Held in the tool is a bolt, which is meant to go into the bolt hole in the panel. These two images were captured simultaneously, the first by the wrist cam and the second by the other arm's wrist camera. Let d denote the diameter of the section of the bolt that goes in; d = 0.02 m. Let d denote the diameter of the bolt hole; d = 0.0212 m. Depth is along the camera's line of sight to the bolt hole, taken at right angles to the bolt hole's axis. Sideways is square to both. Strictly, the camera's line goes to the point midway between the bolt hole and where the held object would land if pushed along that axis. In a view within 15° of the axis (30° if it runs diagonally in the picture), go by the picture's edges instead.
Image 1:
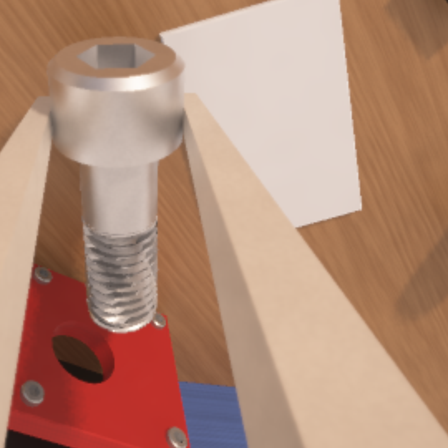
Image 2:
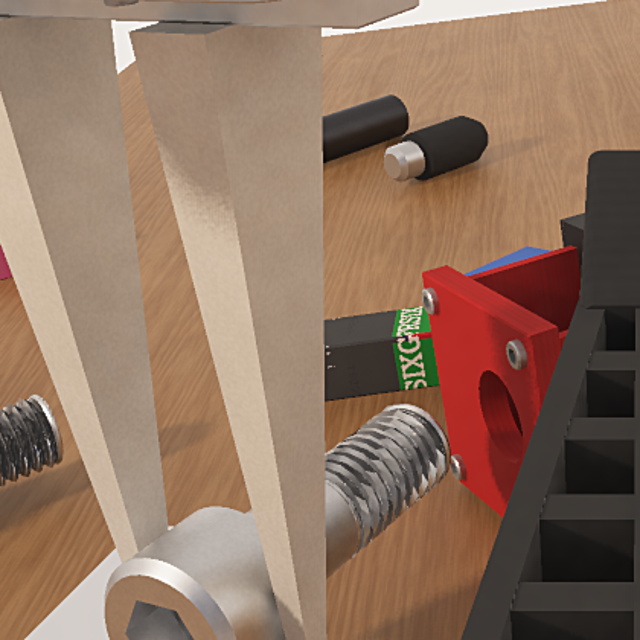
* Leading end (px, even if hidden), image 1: (122, 307)
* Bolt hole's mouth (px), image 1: (83, 350)
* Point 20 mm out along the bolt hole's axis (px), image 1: (118, 305)
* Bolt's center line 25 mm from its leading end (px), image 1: (120, 236)
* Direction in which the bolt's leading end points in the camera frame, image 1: [0.01, 0.90, 0.44]
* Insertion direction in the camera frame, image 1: [-0.52, 0.78, 0.34]
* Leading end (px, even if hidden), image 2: (414, 443)
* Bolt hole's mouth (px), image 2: (500, 416)
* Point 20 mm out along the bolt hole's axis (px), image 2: (417, 445)
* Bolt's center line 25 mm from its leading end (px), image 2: (343, 500)
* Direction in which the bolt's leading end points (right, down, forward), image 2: [0.44, -0.31, 0.84]
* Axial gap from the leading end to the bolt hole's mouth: 20 mm
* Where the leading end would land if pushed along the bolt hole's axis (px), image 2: (497, 414)
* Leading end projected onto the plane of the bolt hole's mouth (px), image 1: (87, 352)
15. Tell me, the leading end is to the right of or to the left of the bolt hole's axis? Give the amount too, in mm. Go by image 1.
1 mm right
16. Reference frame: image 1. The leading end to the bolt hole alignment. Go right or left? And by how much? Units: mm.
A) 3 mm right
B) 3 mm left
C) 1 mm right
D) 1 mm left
D
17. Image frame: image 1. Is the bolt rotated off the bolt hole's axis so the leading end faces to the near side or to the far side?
Far side
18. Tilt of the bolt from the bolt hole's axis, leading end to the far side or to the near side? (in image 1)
Far side
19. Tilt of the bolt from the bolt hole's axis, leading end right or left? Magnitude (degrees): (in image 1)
28° right
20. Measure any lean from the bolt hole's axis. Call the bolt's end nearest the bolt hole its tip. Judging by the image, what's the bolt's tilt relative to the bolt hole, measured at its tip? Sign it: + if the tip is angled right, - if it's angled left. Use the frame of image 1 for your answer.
28°
